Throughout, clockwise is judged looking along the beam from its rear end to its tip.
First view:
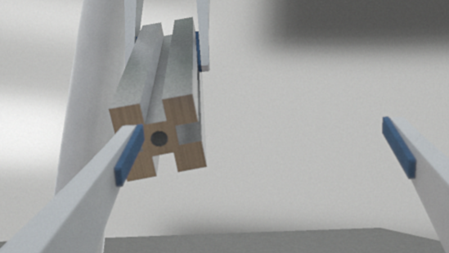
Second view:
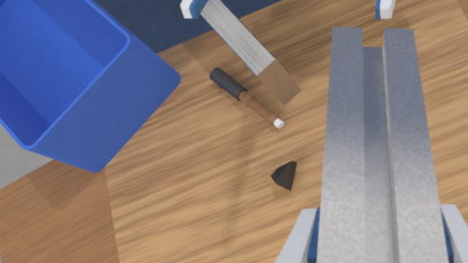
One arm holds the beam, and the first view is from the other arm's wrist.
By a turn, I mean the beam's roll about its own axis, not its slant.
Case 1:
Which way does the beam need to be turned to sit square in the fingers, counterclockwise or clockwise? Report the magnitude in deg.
5° counterclockwise

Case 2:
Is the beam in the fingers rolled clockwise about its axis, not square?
Yes
